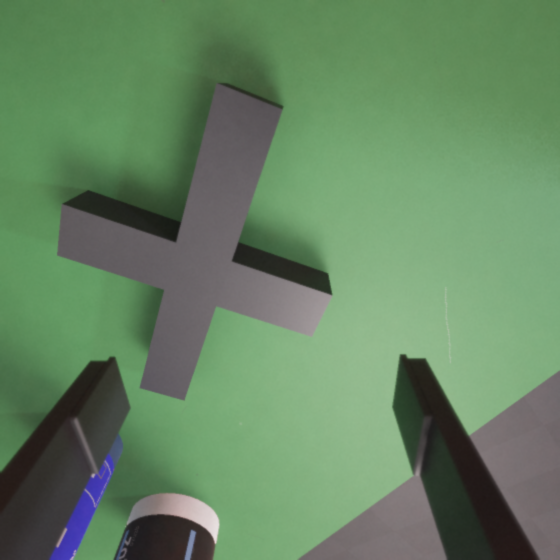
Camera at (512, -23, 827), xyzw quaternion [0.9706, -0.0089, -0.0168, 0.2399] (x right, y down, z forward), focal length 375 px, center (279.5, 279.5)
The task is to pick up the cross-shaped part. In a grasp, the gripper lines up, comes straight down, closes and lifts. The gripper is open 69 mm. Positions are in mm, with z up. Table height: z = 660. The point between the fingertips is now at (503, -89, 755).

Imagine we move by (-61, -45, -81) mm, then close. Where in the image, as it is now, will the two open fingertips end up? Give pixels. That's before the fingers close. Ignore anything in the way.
(89, 336) and (223, 334)

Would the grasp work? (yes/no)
yes
